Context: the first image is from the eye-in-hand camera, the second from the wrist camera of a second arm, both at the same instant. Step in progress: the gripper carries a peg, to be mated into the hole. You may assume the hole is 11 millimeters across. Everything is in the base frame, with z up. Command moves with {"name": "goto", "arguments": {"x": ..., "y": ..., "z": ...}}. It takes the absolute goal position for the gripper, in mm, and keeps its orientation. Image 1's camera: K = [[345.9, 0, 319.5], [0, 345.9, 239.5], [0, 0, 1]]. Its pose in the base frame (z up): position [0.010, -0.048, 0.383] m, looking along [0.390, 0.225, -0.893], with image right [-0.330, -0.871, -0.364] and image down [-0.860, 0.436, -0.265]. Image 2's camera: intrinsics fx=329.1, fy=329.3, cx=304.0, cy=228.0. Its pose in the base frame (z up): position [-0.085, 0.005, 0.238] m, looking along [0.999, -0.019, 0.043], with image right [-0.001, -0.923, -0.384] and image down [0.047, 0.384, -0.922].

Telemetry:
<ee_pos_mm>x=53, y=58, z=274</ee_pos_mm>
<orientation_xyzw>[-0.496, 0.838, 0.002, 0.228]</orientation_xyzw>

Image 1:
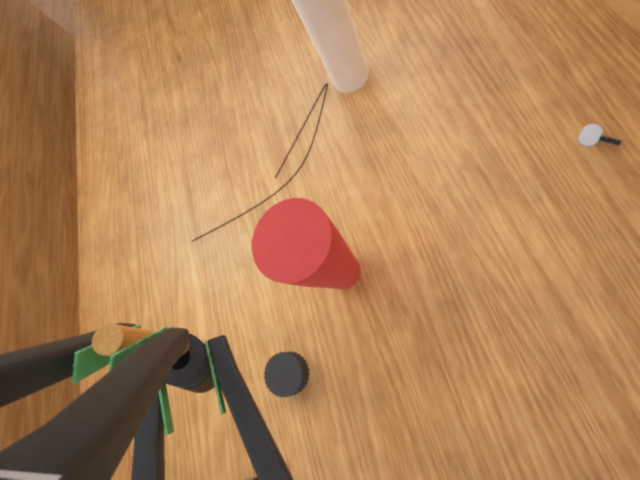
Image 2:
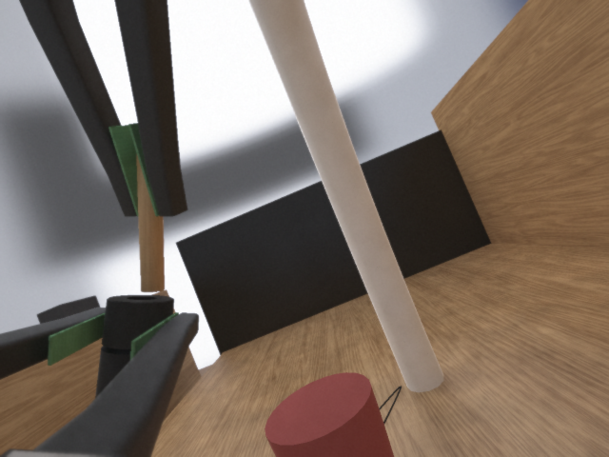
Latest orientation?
[-0.496, 0.838, 0.002, 0.228]
